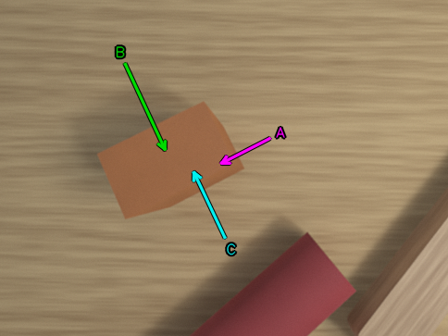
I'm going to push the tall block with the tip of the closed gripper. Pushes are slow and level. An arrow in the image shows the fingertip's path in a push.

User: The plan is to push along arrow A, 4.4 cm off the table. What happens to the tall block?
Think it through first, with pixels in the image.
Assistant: The push goes from [269, 138] to [221, 163].
In the image, it goes mostly left.
The center of mass is at [184, 162]. Projected to the push's height, it's at [178, 161].
The push's line passes below the center of mass.
Pushing left, below the center of mass, turns it clockwise.
Answer: It slides, and turns clockwise by about 15° (seen from above).
